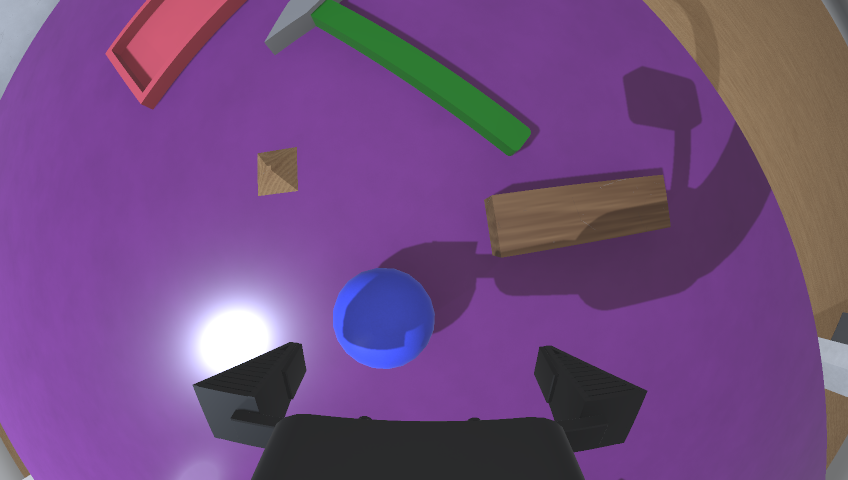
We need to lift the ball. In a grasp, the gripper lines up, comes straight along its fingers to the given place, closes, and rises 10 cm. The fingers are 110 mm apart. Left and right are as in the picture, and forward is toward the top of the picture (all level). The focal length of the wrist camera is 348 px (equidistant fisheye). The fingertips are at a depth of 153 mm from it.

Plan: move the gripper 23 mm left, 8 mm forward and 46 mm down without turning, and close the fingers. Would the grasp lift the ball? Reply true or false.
true

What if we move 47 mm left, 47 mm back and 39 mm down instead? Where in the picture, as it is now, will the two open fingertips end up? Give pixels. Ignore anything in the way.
(262, 398) and (434, 412)

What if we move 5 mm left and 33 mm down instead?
(314, 337) and (510, 341)

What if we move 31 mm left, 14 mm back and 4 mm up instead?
(247, 380) and (471, 394)

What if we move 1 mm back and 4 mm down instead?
(307, 355) and (533, 358)

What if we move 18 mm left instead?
(271, 354) and (500, 362)

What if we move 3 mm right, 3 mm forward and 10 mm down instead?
(316, 345) and (536, 347)

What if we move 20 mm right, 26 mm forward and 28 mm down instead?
(354, 295) and (556, 295)

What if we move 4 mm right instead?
(312, 357) and (544, 359)
